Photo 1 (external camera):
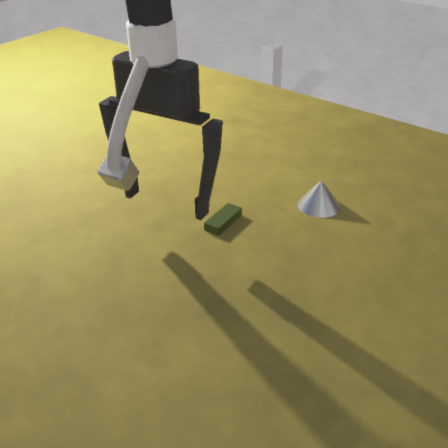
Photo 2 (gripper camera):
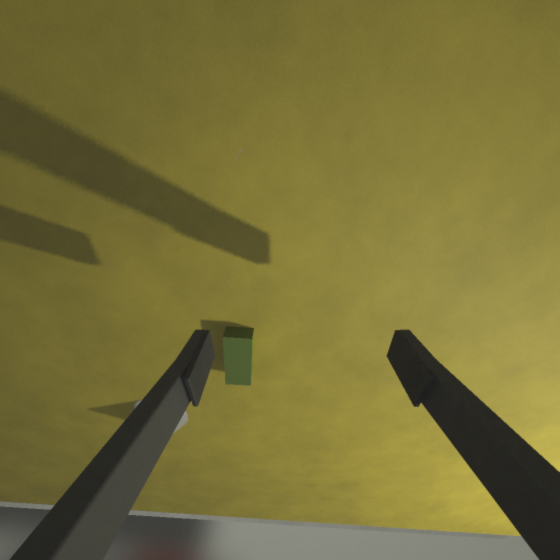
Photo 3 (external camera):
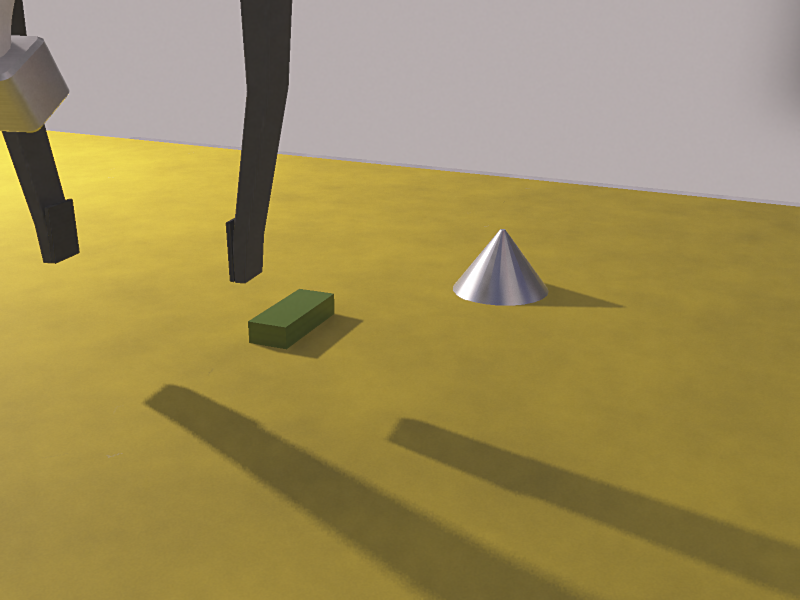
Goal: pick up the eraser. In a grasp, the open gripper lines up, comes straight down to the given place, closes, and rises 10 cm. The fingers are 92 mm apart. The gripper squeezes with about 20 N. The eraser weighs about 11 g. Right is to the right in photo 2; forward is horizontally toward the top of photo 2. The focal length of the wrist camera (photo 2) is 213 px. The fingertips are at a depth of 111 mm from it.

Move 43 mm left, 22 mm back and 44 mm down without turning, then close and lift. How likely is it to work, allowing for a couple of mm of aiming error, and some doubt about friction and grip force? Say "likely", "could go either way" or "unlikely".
unlikely
